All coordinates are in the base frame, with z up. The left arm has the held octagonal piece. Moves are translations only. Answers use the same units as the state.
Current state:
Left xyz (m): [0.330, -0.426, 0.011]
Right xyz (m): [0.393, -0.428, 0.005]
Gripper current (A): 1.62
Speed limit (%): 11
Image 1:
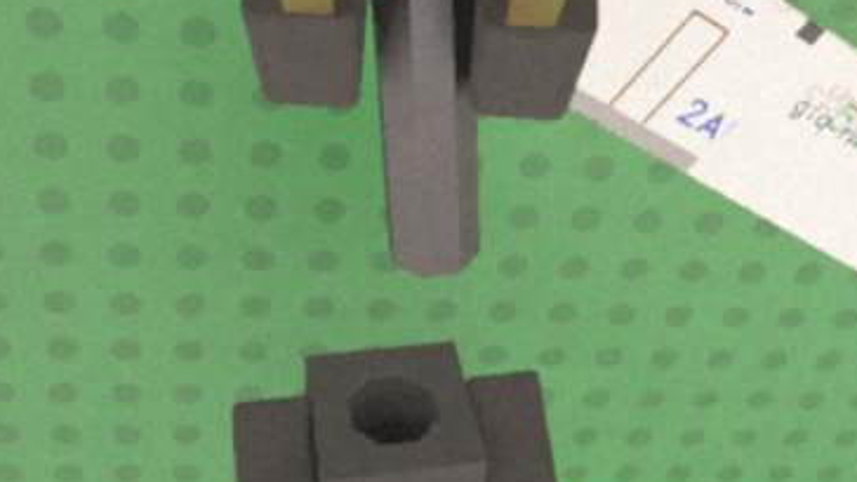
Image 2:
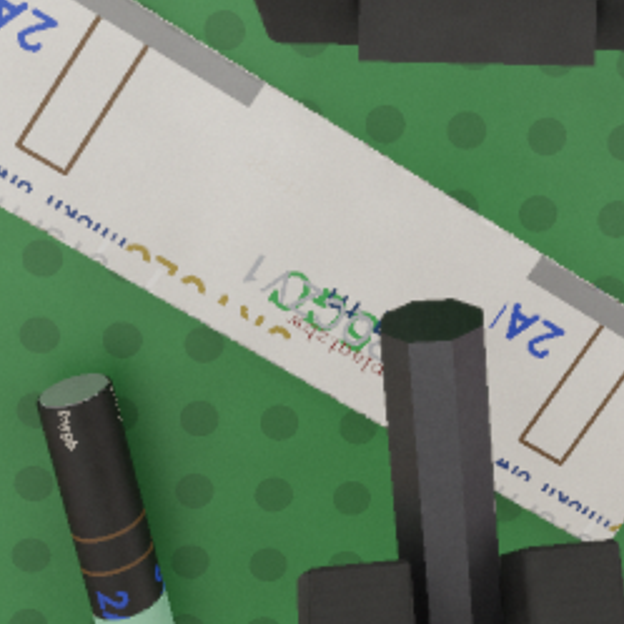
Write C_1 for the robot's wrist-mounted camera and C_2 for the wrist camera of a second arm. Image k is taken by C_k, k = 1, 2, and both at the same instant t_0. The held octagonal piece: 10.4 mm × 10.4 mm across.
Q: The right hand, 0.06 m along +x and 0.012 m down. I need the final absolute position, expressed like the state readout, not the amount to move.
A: [0.453, -0.428, -0.007]
